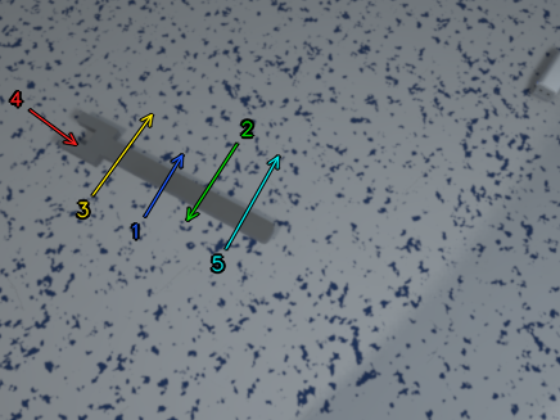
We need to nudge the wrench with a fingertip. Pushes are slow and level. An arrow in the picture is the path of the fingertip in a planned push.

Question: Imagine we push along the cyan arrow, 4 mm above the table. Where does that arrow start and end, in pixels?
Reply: From [226, 248] to [278, 156]

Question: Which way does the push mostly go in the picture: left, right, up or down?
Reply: up

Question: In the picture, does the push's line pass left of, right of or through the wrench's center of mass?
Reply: Right of it

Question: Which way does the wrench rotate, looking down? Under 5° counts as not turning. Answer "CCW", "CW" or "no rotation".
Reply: CCW
